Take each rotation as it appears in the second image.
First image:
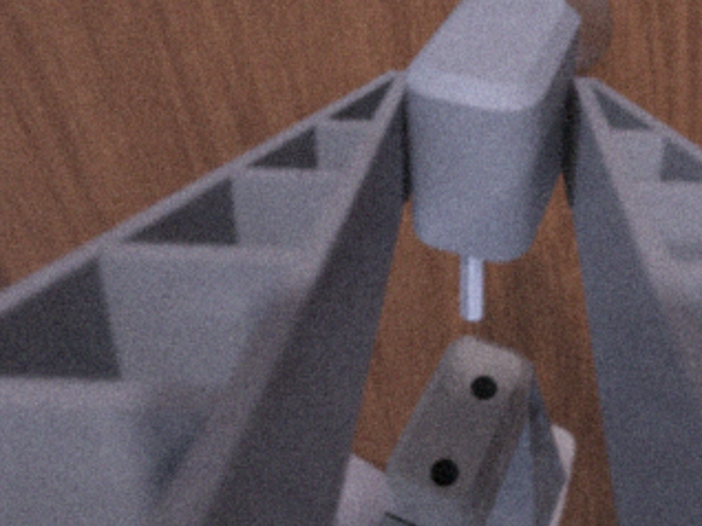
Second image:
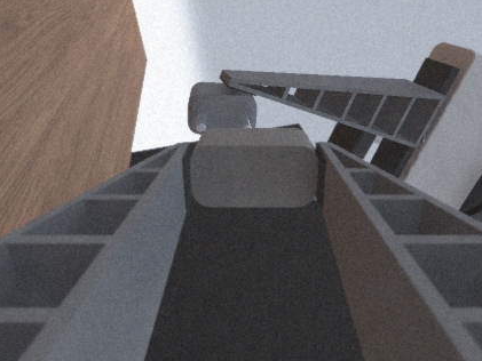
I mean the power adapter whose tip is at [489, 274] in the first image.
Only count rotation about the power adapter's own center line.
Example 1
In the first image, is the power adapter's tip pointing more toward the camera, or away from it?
away
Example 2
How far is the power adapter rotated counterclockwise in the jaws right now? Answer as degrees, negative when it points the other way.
+17
